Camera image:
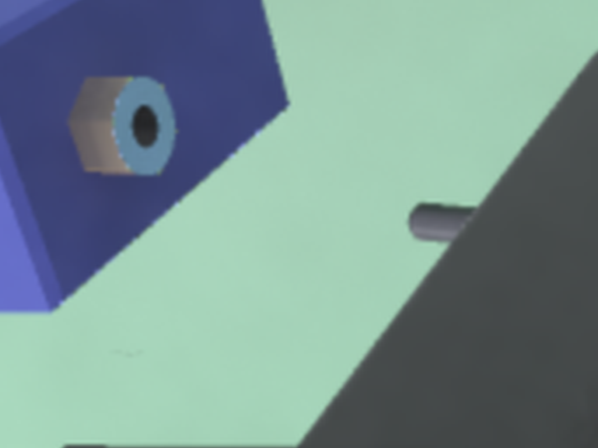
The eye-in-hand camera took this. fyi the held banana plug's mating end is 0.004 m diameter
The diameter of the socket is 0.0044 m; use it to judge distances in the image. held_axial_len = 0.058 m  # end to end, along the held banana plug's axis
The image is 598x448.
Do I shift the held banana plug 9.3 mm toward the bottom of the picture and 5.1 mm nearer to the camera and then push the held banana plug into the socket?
Not yet. That move goes the wrong way. Tilt the held banana plug's tail end 4.7° toward the top of the picture and 7.8° further from the camera, pivoting on its tip. Move the held banana plug 9.3 mm toward the top of the picture and 5.1 mm nearer to the camera. Then push it straight in.
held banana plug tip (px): (415, 220)
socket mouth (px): (144, 126)
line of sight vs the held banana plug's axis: 59.0°
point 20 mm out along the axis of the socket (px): (345, 128)
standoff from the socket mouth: 24.7 mm
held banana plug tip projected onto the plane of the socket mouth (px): (176, 218)
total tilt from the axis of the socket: 9.1°
